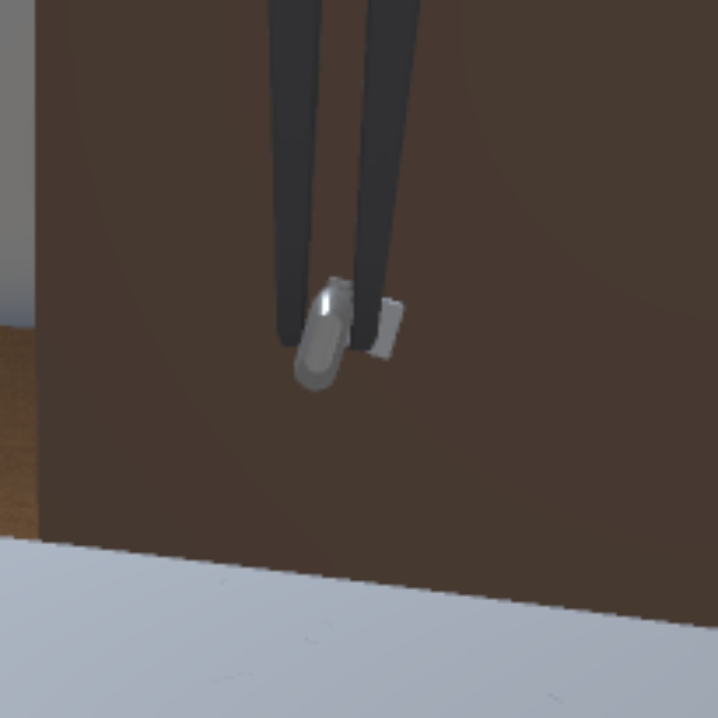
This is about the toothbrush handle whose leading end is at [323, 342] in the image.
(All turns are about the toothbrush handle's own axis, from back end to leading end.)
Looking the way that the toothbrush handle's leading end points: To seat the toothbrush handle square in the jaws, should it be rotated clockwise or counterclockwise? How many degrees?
13° clockwise
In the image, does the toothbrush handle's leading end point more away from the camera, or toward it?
Toward
